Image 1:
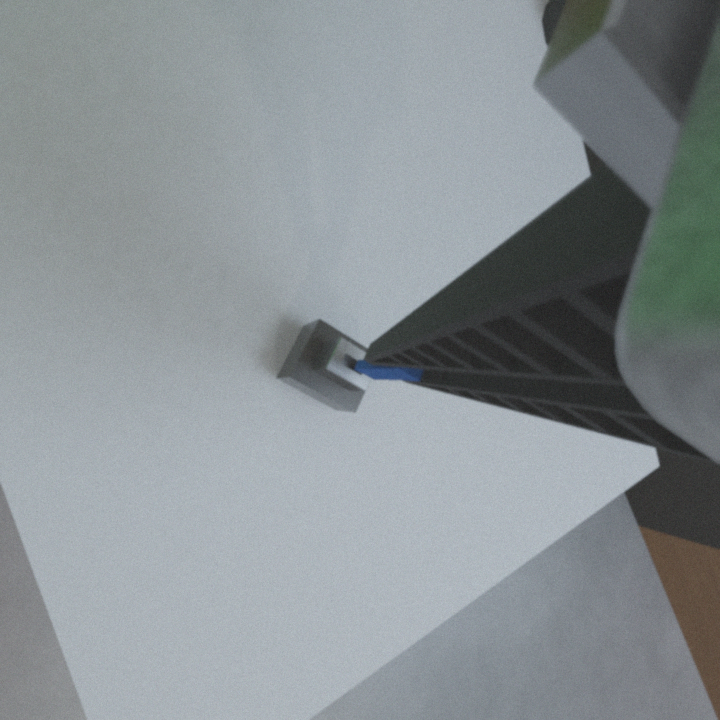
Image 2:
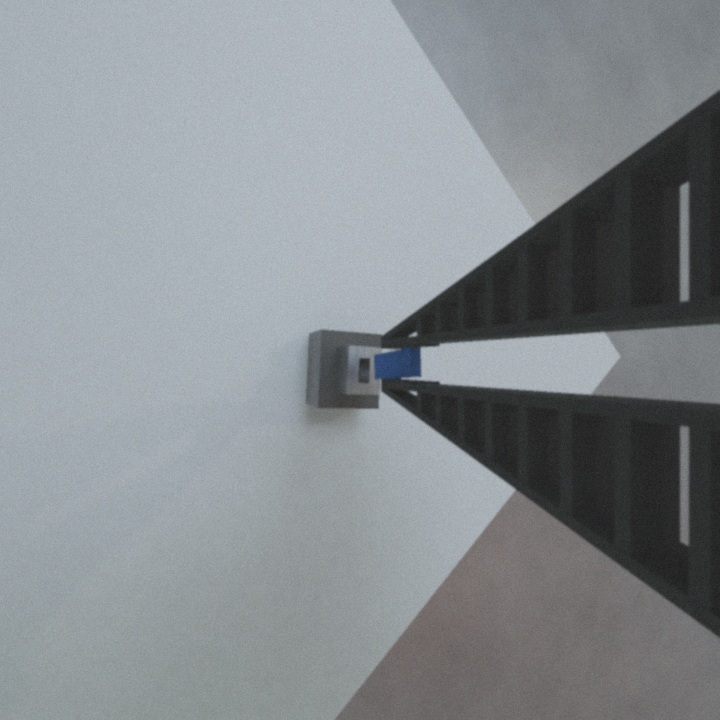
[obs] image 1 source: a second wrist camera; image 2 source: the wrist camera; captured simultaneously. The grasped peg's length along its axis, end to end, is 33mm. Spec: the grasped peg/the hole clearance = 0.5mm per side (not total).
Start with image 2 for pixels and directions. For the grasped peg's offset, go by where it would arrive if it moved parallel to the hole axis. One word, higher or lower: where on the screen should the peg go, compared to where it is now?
lower
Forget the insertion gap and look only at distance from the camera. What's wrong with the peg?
Too far from the camera.
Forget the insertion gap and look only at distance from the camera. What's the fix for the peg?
Move it toward the camera.
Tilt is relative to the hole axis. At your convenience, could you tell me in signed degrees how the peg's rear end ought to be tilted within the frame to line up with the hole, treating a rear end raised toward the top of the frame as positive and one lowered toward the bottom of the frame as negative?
-3°
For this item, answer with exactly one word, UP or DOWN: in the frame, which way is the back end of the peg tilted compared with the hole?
UP
